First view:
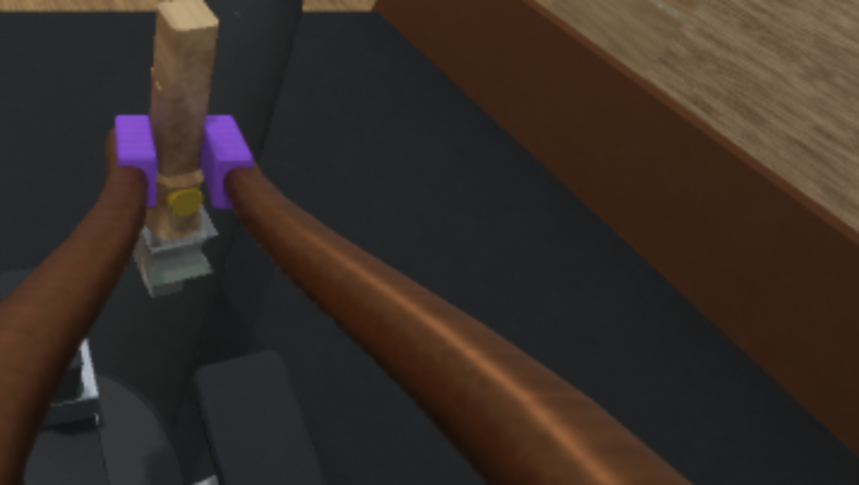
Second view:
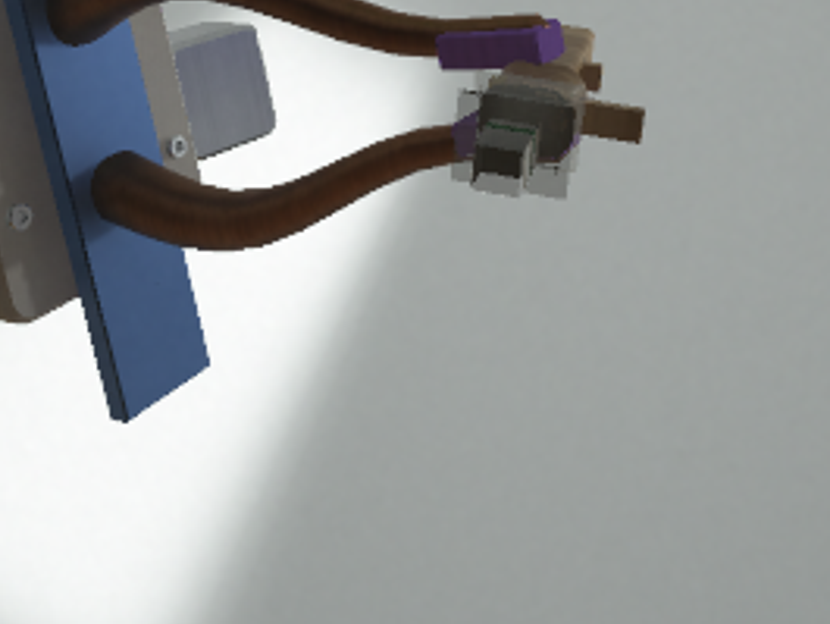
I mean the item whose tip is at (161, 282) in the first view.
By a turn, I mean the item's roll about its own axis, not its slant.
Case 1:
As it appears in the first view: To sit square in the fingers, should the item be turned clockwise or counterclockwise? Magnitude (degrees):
clockwise, 16°
